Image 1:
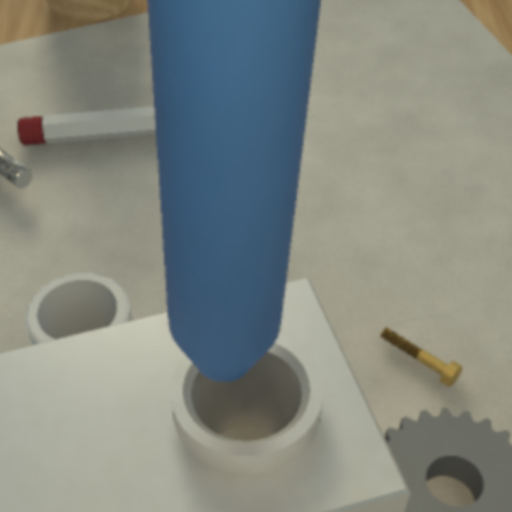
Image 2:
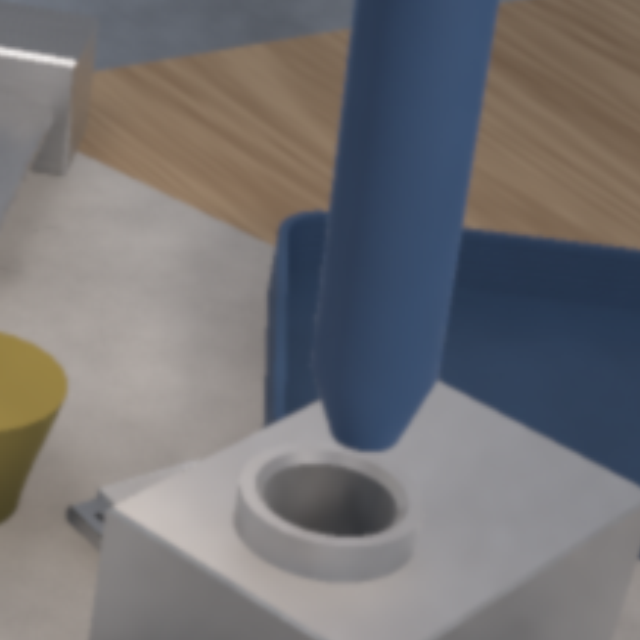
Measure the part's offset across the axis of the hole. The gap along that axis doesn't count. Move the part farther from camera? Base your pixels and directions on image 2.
No
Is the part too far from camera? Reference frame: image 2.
Yes
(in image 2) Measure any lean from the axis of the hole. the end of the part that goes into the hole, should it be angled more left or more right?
left
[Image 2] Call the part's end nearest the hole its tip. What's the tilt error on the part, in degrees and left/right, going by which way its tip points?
3.6° right
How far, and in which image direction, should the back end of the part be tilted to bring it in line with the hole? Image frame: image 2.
3.6° to the right
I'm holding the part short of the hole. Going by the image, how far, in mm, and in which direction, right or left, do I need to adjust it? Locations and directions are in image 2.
3.7 mm, left
